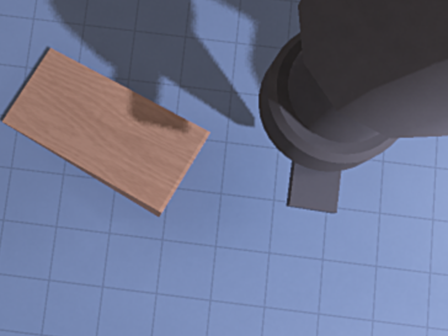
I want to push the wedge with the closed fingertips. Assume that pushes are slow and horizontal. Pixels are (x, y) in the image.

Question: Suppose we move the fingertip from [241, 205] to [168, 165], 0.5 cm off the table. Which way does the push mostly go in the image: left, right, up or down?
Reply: left

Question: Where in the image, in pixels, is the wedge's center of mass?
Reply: [124, 141]

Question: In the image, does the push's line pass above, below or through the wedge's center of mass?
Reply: Through it

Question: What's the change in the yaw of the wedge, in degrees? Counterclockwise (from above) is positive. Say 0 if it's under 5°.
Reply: 0
